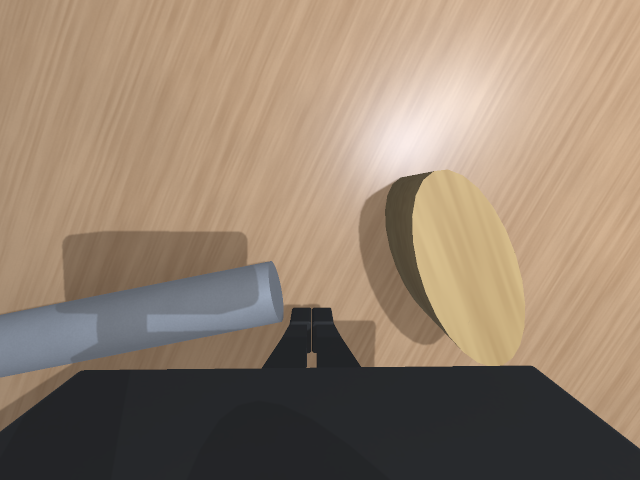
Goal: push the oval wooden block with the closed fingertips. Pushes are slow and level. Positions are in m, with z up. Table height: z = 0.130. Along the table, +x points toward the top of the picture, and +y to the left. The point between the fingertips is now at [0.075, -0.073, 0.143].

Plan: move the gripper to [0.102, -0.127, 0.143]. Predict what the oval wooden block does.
It slides along with almost no turn.

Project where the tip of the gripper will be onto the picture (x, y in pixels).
[427, 264]

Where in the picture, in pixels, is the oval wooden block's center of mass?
[446, 261]

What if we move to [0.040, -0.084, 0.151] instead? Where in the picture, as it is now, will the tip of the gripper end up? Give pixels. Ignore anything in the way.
[334, 398]
